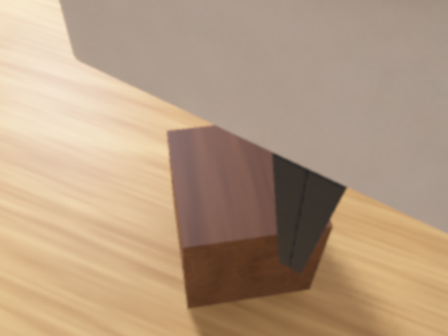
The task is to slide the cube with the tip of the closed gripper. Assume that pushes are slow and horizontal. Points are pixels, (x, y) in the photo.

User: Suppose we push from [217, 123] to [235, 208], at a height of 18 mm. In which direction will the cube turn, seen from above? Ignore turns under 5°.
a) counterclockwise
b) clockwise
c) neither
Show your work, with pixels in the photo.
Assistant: In the photo, it goes mostly down.
The center of mass is at [240, 213]. Projected to the push's height, it's at [239, 225].
The push's line passes through the center of mass.
Pushing down, through the center of mass, slides it with almost no turn.
Answer: c
